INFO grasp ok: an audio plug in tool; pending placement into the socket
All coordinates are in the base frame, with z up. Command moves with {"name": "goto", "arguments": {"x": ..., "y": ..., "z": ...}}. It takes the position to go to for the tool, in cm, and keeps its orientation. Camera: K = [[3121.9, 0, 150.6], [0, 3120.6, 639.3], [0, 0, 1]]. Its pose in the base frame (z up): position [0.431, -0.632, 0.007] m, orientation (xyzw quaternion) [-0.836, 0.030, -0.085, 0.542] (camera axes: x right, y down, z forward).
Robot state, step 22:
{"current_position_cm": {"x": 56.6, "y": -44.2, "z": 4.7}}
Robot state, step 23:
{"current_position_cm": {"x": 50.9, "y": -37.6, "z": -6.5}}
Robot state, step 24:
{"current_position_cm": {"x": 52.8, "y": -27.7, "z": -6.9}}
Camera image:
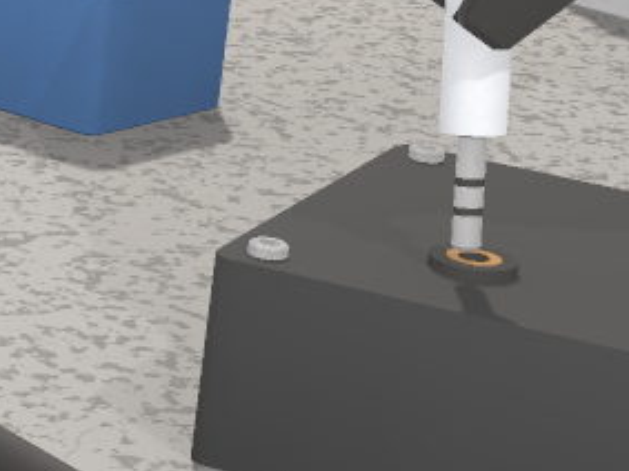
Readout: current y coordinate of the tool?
-27.7 cm

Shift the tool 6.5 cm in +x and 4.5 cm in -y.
{"name": "goto", "arguments": {"x": 59.3, "y": -32.2, "z": -6.9}}

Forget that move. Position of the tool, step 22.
{"x": 56.6, "y": -44.2, "z": 4.7}
